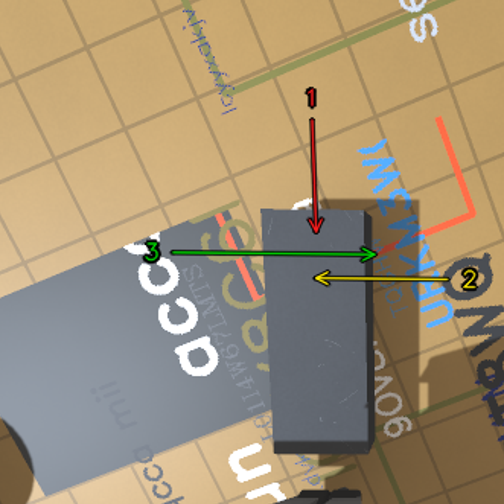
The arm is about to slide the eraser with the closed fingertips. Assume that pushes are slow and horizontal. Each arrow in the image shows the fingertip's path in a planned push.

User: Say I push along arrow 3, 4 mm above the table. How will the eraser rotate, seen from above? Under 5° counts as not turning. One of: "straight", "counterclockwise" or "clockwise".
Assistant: clockwise
